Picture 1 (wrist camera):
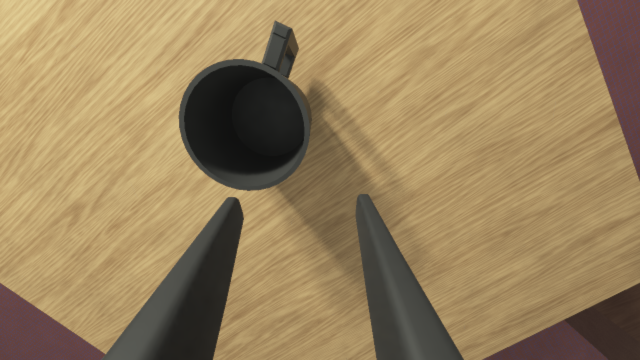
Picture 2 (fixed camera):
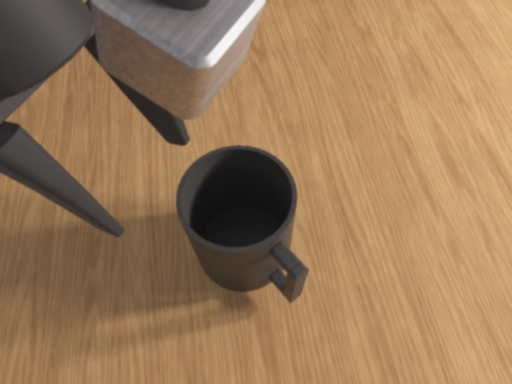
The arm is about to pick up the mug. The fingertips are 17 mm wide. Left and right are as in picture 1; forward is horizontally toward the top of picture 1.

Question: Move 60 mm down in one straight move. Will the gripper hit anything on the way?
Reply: Yes.

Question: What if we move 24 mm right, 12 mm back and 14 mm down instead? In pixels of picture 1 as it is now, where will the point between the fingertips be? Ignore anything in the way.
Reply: (340, 215)

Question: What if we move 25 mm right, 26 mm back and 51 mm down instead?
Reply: (337, 209)
